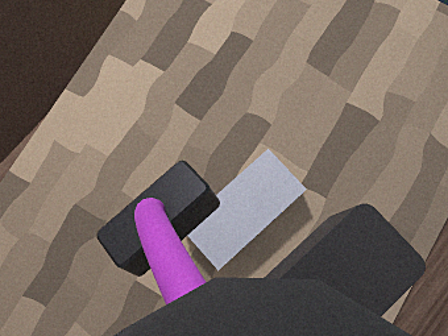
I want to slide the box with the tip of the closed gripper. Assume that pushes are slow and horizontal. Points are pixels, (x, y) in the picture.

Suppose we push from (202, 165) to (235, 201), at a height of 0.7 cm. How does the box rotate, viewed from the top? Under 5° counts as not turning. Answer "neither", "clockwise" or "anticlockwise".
neither
